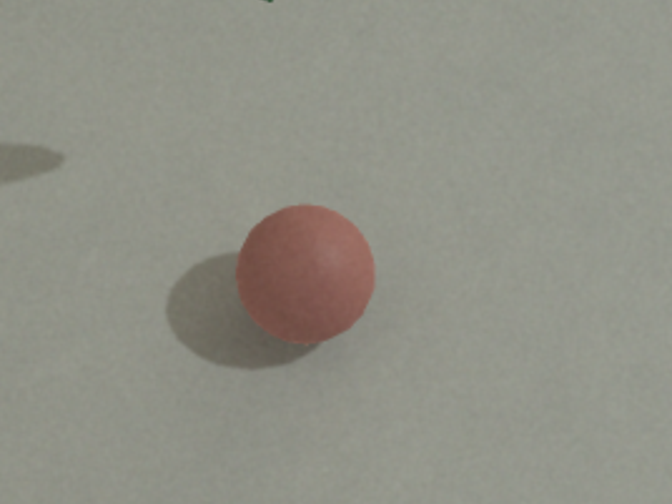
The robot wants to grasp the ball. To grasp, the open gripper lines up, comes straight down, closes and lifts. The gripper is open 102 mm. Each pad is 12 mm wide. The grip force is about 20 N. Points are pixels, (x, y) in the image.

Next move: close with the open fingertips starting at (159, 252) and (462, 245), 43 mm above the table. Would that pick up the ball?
No
